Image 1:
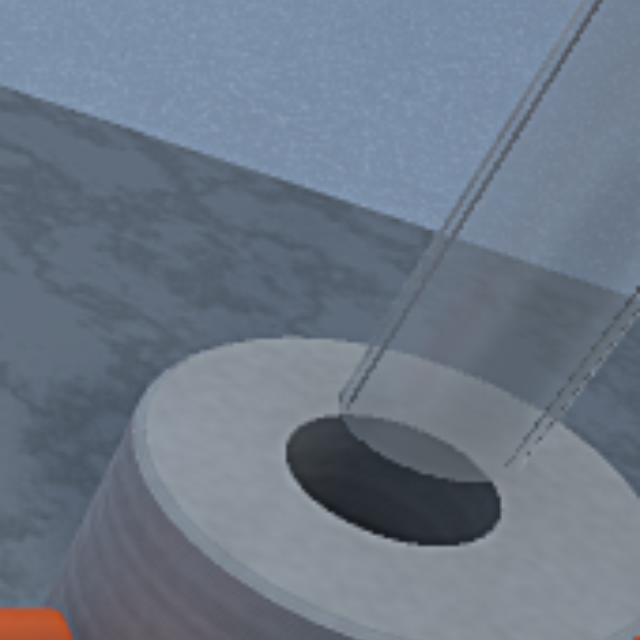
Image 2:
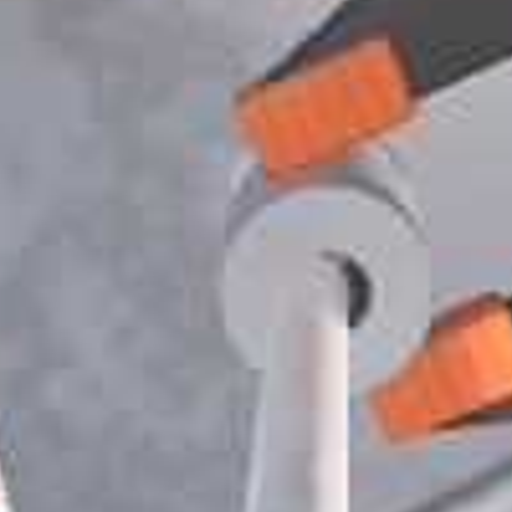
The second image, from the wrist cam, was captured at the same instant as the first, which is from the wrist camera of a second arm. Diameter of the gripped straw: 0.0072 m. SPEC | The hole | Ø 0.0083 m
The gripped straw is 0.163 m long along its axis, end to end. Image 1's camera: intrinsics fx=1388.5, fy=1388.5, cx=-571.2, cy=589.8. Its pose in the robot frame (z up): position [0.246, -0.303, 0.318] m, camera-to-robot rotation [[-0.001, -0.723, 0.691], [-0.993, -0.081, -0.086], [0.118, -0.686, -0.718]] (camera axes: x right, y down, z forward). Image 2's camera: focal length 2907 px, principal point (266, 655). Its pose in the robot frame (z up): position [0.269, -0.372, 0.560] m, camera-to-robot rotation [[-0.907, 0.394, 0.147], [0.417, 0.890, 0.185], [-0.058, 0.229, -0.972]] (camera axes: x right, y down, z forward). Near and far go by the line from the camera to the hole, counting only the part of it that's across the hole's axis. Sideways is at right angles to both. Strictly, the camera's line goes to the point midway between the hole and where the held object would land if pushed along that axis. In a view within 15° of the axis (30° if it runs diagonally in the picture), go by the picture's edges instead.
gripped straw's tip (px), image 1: (430, 426)
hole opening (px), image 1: (391, 477)
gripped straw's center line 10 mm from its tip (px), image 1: (575, 213)
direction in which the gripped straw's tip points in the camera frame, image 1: [-0.02, 0.70, 0.71]
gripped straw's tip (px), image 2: (311, 292)
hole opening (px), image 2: (328, 294)
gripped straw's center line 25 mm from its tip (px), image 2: (307, 350)
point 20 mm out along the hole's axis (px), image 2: (332, 342)
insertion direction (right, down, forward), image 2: [0.00, -0.33, 0.94]
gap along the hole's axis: 0.0018 m
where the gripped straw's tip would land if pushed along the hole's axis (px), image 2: (311, 288)
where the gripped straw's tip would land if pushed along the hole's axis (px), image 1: (408, 459)

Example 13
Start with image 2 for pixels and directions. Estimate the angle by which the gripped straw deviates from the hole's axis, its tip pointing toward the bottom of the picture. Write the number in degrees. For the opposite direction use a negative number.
1

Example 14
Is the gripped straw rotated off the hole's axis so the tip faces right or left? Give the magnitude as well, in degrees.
right, 2°

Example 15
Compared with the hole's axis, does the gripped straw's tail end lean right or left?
left

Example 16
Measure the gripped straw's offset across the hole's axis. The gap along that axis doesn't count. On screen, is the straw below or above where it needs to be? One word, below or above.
above

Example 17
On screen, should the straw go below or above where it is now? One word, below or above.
below

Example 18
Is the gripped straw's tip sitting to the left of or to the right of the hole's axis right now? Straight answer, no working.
left

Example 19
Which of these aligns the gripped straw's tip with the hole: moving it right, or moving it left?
right

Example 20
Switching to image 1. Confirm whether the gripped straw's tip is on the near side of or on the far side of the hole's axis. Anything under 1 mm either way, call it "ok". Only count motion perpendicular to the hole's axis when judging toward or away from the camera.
far side

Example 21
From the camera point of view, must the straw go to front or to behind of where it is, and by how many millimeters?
To front, 1.7 mm
